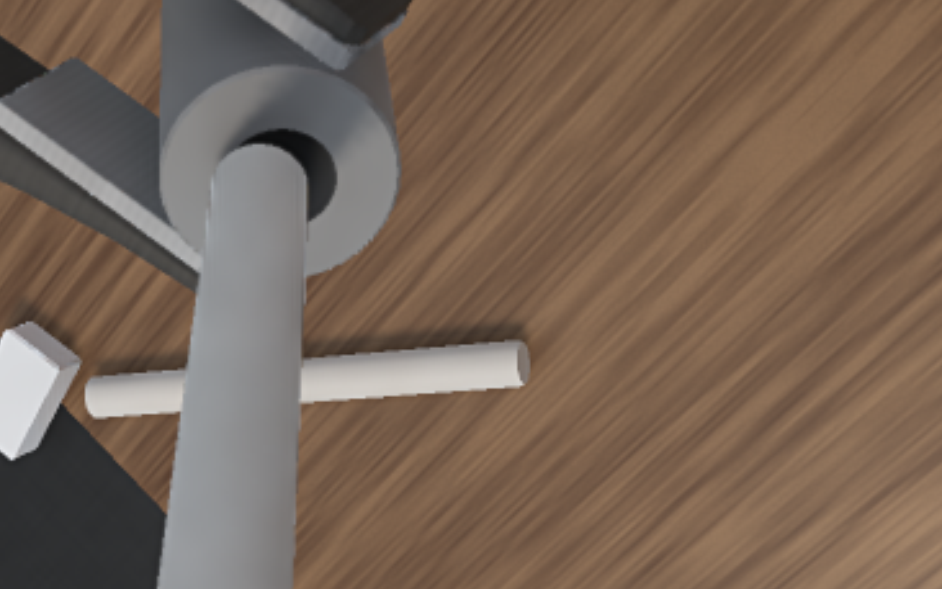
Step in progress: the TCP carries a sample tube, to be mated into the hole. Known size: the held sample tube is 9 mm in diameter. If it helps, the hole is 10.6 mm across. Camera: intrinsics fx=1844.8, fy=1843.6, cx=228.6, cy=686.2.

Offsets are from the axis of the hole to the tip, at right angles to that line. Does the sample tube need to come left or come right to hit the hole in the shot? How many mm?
Right, 1.9 mm
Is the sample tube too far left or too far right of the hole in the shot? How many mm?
Left, 1.9 mm
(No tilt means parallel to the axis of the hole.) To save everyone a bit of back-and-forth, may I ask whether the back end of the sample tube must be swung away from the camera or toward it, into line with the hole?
Away
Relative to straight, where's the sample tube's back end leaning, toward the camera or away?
It's leaning toward the camera.
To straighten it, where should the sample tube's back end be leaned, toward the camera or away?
It should be leaned away from the camera.
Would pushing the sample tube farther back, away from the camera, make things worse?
No
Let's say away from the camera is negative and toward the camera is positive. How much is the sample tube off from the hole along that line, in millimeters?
+0.9 mm
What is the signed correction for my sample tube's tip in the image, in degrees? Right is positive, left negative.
-3°
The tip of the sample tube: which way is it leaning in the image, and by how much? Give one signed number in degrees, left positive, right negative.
-3°
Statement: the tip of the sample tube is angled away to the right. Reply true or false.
true
